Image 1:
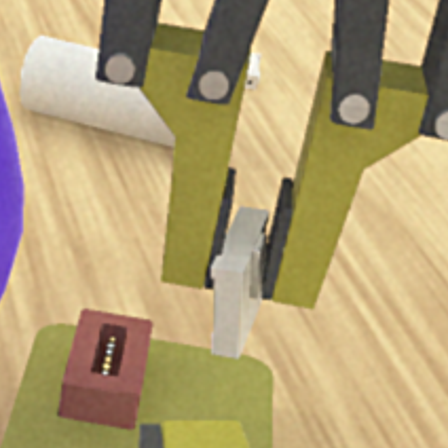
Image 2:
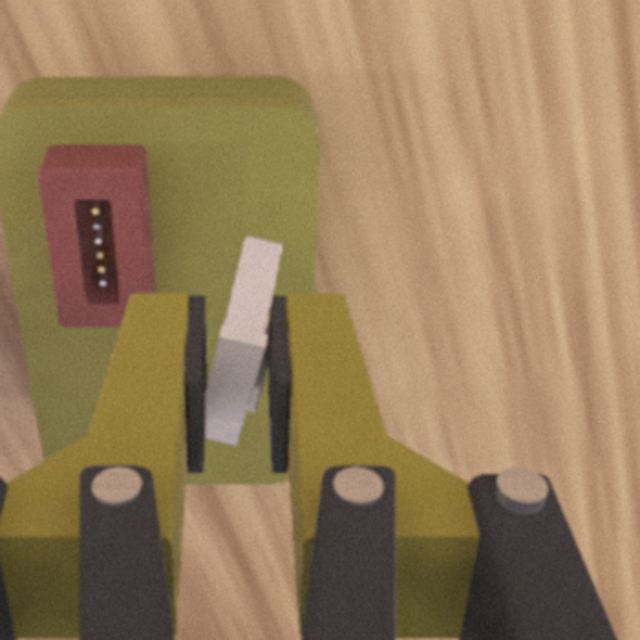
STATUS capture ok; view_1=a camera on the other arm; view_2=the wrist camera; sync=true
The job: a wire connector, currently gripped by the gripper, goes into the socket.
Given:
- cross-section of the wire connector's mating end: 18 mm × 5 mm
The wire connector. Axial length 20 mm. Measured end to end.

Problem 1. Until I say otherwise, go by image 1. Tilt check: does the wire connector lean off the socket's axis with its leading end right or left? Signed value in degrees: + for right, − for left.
+9

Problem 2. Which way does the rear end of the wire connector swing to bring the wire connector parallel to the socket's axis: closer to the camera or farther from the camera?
farther

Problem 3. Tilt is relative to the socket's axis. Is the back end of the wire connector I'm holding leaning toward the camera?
Yes.

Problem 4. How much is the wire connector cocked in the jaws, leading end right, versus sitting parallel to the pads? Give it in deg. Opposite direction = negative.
+9

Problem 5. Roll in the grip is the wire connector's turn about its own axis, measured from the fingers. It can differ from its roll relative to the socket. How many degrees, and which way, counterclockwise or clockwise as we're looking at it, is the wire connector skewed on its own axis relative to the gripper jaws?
10 degrees clockwise

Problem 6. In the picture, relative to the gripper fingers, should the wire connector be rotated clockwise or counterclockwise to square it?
It should be rotated counterclockwise.

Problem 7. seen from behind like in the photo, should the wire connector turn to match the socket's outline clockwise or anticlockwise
anticlockwise

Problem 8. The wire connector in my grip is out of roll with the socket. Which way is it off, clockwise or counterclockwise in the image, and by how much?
Clockwise, by 11°.
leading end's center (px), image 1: (237, 327)
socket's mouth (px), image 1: (109, 349)
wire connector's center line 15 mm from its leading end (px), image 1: (240, 261)
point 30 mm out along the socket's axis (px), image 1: (133, 206)
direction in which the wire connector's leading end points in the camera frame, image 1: [0.07, 0.73, 0.67]
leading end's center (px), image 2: (252, 286)
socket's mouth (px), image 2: (97, 253)
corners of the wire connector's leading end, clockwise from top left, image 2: (246, 234), (282, 243), (257, 334), (223, 326)
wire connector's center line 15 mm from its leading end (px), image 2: (234, 365)
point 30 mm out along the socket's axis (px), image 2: (66, 385)
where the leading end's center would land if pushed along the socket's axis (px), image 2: (251, 251)
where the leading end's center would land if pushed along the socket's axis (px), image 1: (228, 368)

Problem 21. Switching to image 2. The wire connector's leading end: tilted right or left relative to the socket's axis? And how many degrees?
right, 8°

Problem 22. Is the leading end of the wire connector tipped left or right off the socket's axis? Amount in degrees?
right, 8°
